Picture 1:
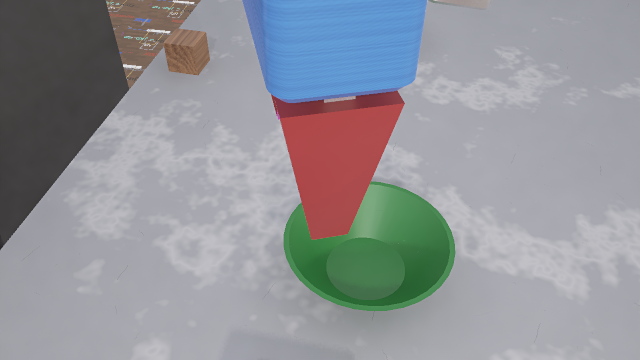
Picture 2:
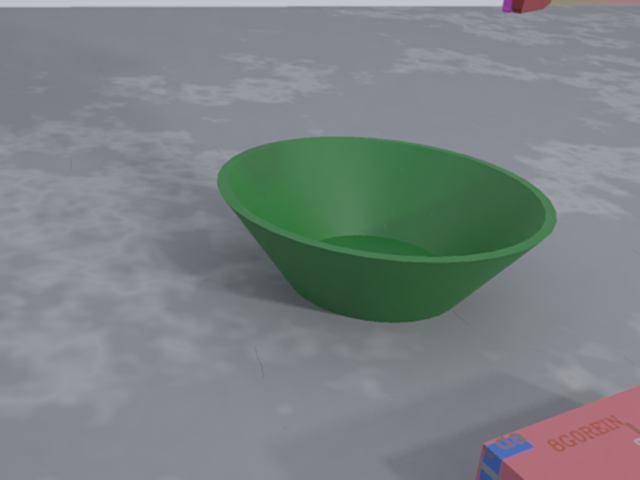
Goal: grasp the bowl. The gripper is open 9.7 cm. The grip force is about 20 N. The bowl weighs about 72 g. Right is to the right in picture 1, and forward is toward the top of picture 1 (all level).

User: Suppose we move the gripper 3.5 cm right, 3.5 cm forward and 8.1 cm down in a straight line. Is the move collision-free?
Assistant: Yes.
